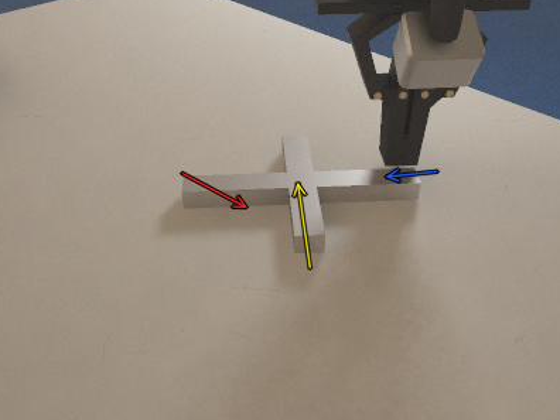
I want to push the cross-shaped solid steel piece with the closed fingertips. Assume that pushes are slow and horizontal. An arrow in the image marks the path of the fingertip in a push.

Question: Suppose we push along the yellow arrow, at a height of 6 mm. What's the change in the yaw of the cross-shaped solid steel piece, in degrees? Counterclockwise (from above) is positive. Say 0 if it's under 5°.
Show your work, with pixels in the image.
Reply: The push goes from [310, 268] to [297, 184].
In the image, it goes mostly up.
The center of mass is at [301, 187].
The push's line passes through the center of mass.
Pushing up, through the center of mass, slides it with almost no turn.
Answer: 0
